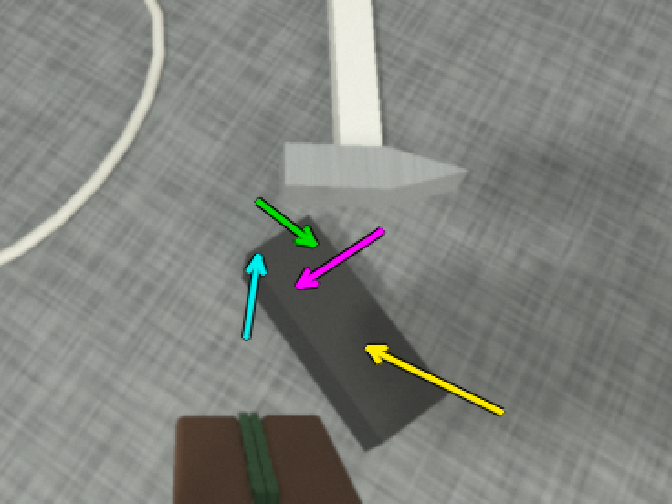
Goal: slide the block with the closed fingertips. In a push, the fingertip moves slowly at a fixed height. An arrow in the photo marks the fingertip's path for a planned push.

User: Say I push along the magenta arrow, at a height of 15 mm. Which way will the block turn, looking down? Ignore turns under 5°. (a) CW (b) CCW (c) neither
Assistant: b
